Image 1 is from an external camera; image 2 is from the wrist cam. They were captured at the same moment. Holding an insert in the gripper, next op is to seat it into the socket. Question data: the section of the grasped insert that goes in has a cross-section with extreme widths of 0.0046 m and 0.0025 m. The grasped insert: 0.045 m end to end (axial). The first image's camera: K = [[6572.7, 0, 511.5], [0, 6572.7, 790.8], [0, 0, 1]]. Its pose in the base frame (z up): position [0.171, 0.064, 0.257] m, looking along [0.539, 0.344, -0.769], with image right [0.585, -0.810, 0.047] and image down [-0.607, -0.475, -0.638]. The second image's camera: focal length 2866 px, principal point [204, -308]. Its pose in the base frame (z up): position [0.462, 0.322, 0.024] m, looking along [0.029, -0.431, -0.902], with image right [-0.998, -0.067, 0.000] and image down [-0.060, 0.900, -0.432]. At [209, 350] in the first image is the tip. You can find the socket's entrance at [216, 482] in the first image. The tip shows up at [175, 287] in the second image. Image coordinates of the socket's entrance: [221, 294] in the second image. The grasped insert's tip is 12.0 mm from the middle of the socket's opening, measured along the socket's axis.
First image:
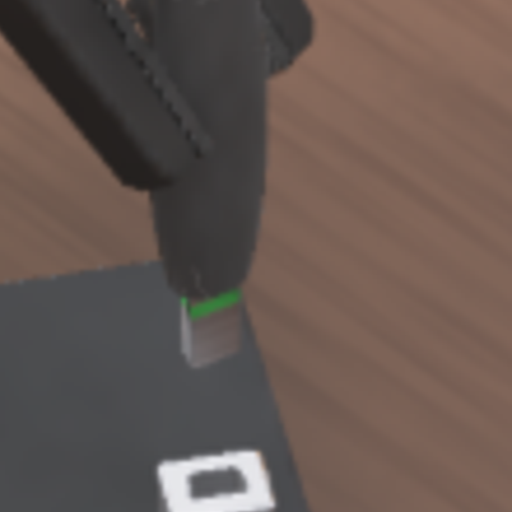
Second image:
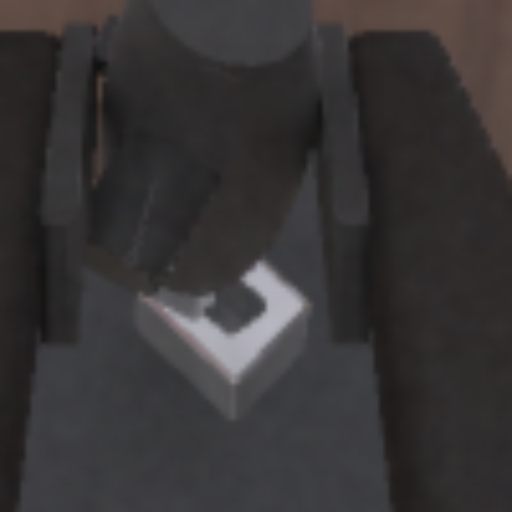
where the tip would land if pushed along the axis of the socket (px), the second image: [177, 338]
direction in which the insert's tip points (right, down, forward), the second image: [-0.06, 0.44, 0.89]
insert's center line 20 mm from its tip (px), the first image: [207, 185]

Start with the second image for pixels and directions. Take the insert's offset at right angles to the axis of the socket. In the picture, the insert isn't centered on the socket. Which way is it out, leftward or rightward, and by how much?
Leftward, 2.6 mm

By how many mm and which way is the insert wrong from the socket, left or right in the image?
2.6 mm left
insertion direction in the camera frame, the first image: [-0.05, 0.64, 0.77]

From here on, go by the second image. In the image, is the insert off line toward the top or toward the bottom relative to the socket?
Toward the bottom

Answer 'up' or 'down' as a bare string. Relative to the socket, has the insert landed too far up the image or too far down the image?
down

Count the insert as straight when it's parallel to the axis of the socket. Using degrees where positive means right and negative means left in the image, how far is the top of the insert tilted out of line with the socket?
3°

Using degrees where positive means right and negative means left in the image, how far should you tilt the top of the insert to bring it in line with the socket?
-3°
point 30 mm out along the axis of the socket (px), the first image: [221, 225]

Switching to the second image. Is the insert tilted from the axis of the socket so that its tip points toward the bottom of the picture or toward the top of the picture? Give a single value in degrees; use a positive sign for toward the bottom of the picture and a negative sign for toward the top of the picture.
1
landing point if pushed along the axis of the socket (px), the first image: [208, 450]
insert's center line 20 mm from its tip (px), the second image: [195, 180]
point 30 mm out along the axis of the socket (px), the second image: [224, 146]

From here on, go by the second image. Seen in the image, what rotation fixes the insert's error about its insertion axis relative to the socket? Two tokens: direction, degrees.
clockwise 15
